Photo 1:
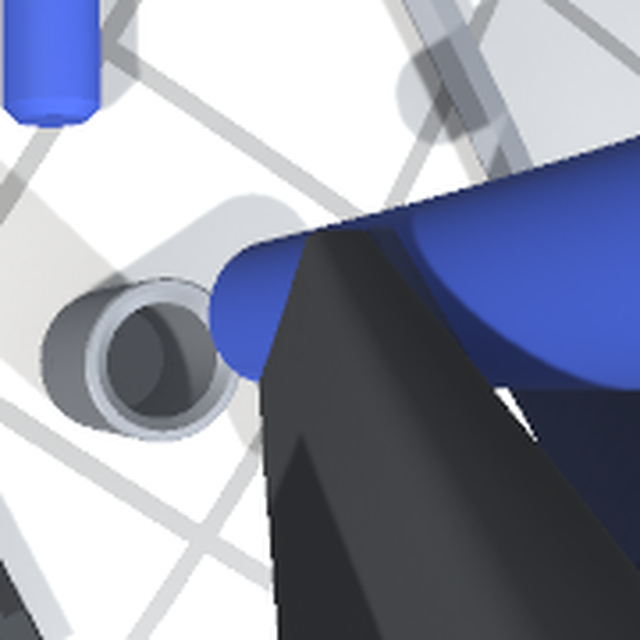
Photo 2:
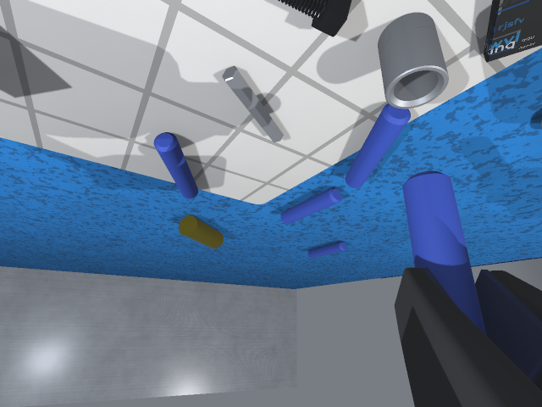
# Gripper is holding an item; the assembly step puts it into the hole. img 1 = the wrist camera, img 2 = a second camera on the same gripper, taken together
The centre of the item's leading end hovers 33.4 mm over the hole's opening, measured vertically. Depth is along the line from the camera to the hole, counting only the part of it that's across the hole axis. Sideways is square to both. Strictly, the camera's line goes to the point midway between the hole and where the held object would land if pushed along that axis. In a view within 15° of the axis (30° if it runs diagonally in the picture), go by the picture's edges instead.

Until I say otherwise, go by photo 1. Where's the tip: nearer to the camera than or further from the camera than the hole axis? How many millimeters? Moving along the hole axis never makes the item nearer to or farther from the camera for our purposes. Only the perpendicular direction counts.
0.0 mm
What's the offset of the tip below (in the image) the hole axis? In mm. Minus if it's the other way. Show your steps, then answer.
Tip at (267, 313), hole at (166, 360)
Gap along the axis ≈ 33.4 mm
Pushed straight in, it lands at (165, 322)
Its miss has a component of 38.1 px toward the top of the picture
Scale that way ≈ 8.0 px/mm
Offset = 38.1 / 8.0 = 4.8 mm
Answer: -4.8
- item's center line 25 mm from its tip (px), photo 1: (382, 300)
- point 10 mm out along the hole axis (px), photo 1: (192, 360)
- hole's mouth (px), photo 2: (415, 90)
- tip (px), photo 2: (424, 178)
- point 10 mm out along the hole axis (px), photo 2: (420, 112)
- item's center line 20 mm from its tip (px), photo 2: (435, 236)
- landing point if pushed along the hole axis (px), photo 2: (409, 99)
